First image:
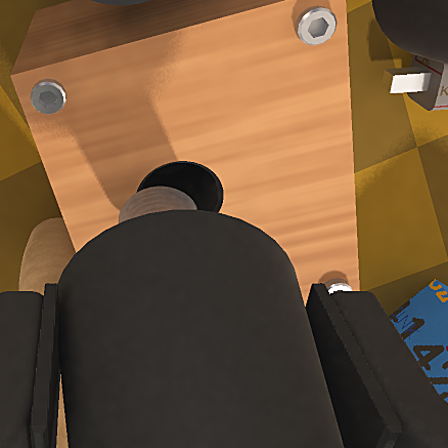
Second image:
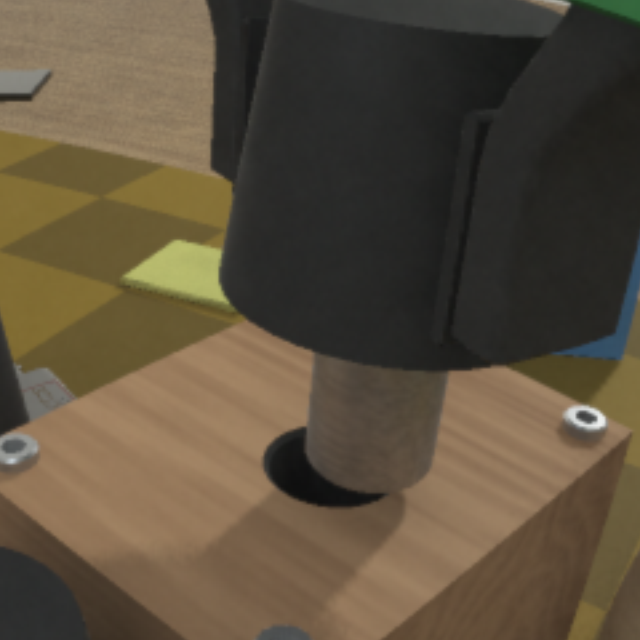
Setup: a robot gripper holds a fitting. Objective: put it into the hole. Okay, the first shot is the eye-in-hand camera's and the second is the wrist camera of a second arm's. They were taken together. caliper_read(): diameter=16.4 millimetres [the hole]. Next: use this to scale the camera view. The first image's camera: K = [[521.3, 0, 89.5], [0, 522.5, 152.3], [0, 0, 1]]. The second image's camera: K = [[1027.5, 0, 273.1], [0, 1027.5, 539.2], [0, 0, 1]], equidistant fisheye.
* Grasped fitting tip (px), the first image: (157, 218)
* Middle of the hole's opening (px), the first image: (179, 199)
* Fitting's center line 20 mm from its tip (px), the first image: (171, 290)
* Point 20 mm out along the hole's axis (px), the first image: (196, 264)
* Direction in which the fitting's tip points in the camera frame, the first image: [0.00, -0.49, 0.87]
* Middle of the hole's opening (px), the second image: (332, 464)
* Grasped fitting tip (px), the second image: (368, 456)
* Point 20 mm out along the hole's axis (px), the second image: (345, 328)
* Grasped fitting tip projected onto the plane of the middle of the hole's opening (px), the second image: (365, 479)
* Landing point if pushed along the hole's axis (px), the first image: (155, 207)
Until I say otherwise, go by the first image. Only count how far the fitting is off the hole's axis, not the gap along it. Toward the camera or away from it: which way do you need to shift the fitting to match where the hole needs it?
Toward
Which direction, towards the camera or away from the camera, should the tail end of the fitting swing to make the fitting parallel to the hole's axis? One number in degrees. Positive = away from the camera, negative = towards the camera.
-1
